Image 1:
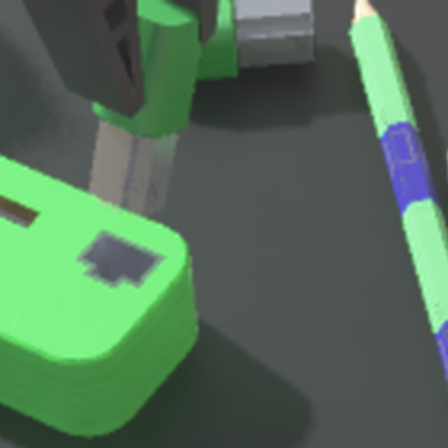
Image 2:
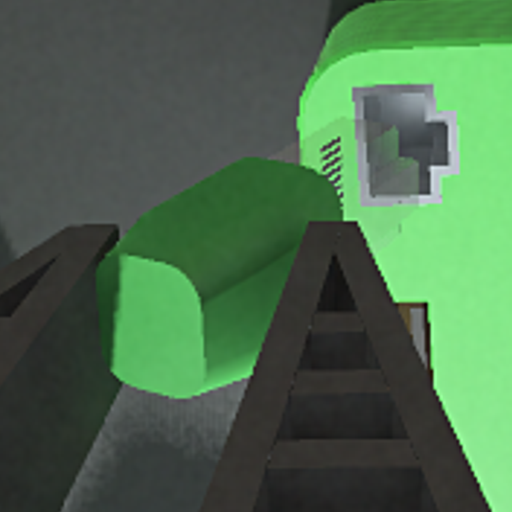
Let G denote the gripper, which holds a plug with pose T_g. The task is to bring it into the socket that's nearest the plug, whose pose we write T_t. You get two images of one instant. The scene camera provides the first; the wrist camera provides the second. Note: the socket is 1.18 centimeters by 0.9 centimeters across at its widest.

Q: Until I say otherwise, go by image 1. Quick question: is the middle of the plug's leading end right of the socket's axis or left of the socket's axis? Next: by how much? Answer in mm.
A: Right, 2.3 mm
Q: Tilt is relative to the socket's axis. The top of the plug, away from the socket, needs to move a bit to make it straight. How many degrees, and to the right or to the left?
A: 17° to the left
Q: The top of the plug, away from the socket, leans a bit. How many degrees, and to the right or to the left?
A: 17° to the right
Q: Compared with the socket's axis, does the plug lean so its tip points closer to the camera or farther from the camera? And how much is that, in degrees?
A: Closer, 19 degrees
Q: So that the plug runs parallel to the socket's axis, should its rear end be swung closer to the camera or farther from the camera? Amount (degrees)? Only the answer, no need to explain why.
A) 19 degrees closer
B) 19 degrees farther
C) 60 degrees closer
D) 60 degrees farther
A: A
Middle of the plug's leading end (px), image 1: (126, 202)
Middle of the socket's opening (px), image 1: (120, 258)
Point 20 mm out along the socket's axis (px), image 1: (108, 173)
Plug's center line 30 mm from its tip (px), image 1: (154, 34)
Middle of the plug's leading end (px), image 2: (372, 174)
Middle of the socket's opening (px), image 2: (397, 145)
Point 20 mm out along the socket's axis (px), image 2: (380, 220)
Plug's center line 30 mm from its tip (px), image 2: (182, 303)
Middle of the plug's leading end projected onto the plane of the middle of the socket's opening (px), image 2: (383, 130)
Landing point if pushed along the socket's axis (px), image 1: (133, 257)
